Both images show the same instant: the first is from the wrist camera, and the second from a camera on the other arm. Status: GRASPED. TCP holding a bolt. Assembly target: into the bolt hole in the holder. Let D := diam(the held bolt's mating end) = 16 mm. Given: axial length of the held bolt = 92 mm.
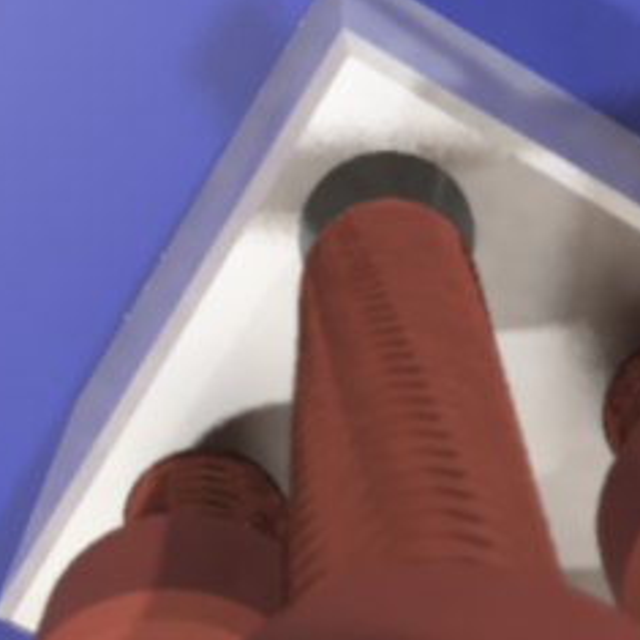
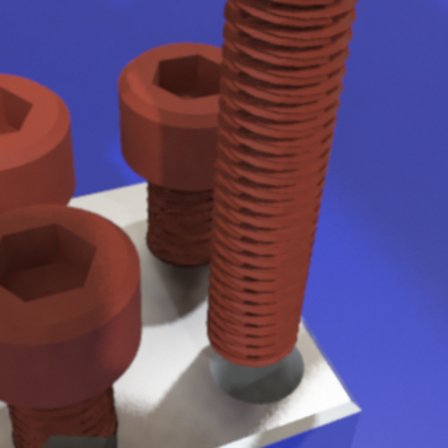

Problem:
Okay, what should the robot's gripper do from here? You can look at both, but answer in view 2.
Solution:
Shift the bolt 1.7 mm right and 1.0 mm towards the camera. Then push it straight in.
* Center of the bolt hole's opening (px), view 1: (386, 237)
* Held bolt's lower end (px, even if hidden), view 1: (388, 282)
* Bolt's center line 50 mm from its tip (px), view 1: (415, 536)
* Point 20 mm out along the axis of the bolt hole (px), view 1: (394, 306)
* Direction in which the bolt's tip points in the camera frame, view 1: [-0.01, -0.30, 0.95]
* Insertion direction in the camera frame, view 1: [-0.01, -0.30, 0.95]
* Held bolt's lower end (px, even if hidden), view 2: (251, 332)
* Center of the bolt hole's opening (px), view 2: (257, 364)
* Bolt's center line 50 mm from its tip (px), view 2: (281, 81)
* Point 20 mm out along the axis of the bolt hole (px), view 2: (267, 287)
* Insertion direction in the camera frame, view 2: [-0.10, 0.72, 0.69]
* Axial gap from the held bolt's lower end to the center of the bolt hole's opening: 7.4 mm
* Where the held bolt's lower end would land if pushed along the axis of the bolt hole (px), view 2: (248, 359)
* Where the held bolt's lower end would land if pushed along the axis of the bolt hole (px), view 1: (385, 258)
